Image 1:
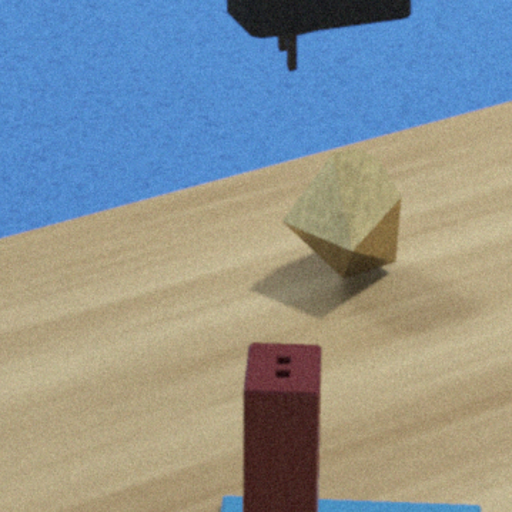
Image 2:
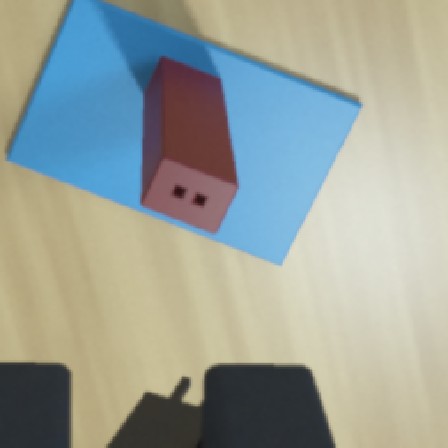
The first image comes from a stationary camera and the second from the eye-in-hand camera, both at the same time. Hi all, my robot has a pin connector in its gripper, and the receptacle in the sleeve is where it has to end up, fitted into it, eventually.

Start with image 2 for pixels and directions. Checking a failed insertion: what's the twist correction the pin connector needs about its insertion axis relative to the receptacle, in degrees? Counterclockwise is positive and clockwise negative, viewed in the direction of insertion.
-21.1°
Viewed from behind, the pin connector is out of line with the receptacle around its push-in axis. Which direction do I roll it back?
Clockwise
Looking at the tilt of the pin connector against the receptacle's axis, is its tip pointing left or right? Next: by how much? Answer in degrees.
right, 20.1 deg
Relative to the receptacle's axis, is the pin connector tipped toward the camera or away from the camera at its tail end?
toward
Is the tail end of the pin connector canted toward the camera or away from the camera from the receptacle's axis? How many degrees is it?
toward, 10.2 deg
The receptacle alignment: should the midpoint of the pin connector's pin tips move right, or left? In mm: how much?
0 mm
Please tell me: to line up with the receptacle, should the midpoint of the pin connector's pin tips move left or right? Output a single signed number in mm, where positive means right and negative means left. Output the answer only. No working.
0
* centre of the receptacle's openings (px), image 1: (283, 366)
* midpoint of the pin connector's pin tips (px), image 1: (287, 58)
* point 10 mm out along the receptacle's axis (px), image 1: (284, 299)
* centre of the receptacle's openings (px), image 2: (189, 196)
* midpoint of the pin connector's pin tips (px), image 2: (201, 385)
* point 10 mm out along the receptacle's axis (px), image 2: (191, 230)
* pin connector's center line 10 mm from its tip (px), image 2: (171, 432)
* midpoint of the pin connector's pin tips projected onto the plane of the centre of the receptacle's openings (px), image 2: (189, 196)
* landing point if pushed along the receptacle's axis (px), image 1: (283, 366)
